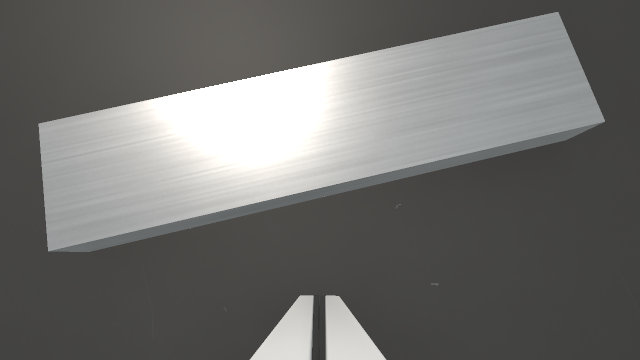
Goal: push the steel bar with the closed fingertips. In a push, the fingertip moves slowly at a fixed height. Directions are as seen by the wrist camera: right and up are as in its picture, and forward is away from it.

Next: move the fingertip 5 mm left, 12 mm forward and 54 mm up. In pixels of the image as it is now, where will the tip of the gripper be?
[305, 125]

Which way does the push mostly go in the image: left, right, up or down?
up

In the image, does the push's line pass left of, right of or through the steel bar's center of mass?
Left of it

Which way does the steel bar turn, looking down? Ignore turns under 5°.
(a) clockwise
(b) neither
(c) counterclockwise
a
